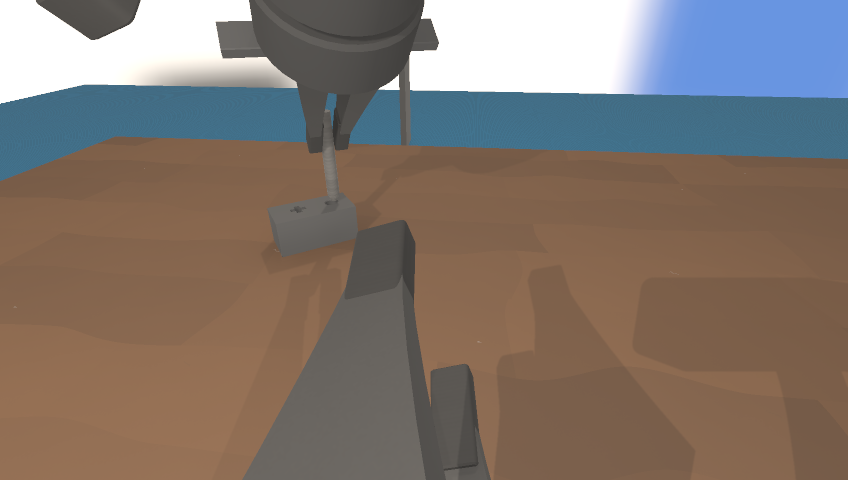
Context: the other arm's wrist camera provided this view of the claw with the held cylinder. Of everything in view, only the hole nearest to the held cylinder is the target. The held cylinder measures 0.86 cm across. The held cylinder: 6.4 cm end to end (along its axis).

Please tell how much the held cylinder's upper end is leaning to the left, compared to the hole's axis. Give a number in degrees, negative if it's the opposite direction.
0

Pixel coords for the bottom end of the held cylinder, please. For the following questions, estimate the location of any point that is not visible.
[334, 199]

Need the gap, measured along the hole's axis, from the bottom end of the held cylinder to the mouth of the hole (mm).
2

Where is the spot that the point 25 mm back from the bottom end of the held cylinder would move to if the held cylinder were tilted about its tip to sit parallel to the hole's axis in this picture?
[330, 167]

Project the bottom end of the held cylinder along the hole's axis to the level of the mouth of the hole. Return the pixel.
[334, 201]

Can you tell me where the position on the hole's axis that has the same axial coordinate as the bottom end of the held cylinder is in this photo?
[331, 200]
